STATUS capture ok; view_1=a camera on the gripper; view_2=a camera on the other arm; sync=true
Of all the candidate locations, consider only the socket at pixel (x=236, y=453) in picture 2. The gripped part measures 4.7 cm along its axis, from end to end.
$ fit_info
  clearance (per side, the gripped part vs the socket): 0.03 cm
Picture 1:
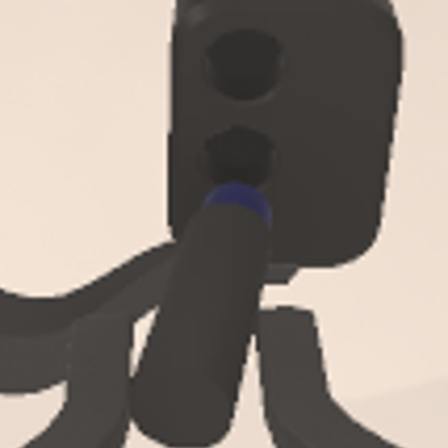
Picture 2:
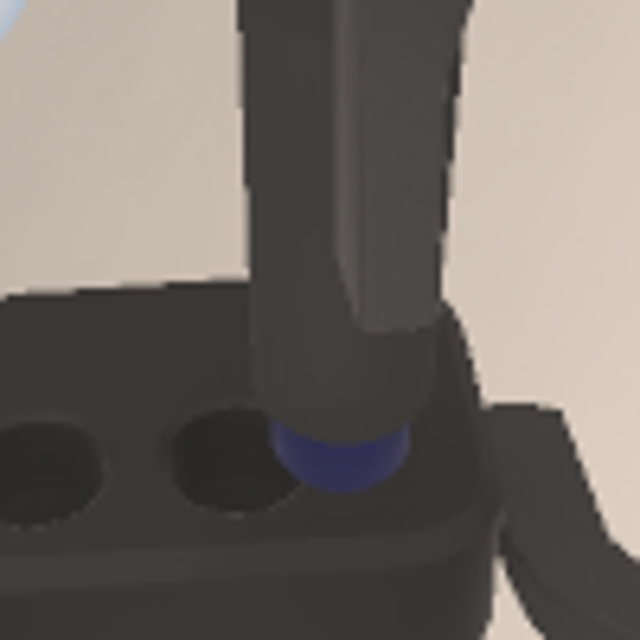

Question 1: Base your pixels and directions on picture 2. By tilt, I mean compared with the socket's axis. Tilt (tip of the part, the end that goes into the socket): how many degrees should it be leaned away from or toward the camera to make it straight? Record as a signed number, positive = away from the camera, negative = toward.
-9°

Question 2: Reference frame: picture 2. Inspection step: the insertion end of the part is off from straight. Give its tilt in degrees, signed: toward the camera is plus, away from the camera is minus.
-9°

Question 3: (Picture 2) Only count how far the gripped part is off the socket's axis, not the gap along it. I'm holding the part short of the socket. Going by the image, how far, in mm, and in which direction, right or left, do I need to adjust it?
8.1 mm, left

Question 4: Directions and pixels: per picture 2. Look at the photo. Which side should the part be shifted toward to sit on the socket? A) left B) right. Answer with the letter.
A

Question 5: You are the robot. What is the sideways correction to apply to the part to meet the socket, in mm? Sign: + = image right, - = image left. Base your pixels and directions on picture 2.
-8.1 mm
